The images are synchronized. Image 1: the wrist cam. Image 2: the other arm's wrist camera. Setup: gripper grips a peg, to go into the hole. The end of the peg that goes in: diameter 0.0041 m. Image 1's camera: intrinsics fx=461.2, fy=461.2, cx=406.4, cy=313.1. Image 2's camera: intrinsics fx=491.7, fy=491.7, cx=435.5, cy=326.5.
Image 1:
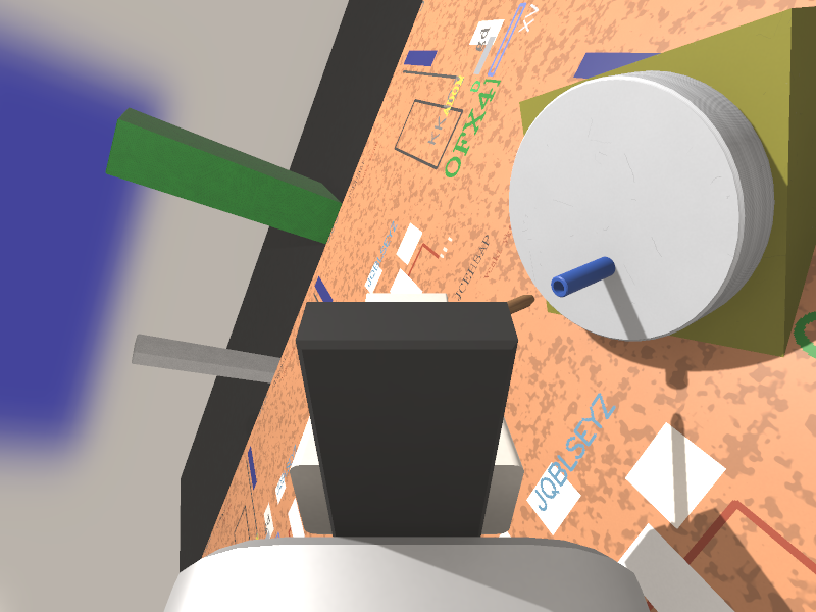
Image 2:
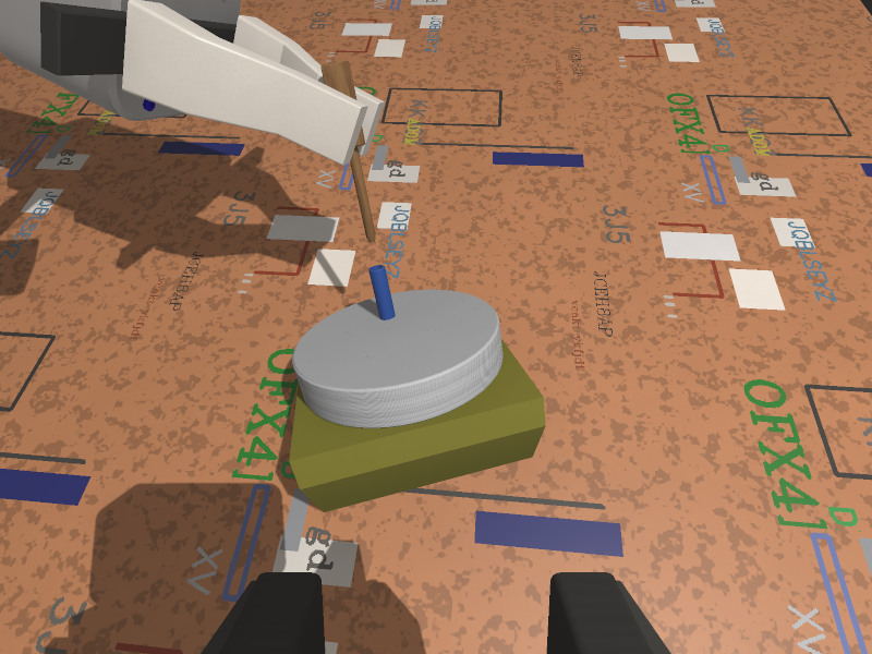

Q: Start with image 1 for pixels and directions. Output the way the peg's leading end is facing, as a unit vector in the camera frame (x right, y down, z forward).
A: [0.85, -0.32, 0.43]
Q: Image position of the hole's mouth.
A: [558, 287]
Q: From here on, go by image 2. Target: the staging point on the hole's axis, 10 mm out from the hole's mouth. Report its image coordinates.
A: [371, 245]
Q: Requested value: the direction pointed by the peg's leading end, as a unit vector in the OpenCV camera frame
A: [0.15, 0.88, 0.44]
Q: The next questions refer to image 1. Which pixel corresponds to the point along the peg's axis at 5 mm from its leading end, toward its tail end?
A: [520, 303]
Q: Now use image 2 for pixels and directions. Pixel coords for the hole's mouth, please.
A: [376, 267]
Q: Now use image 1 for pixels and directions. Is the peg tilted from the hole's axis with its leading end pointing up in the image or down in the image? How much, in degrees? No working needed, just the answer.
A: Down, 1°
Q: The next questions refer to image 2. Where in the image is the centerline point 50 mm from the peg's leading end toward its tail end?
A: [345, 115]
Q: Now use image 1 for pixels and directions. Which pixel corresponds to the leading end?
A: [531, 298]
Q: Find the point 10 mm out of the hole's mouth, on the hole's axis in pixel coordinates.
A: [536, 296]
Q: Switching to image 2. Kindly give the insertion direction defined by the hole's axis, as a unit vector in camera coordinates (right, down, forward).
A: [0.16, 0.88, 0.44]
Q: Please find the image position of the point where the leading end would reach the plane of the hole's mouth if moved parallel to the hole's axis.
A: [377, 267]
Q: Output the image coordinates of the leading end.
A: [372, 241]
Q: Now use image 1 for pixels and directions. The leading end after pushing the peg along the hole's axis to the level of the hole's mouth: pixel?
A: [557, 287]
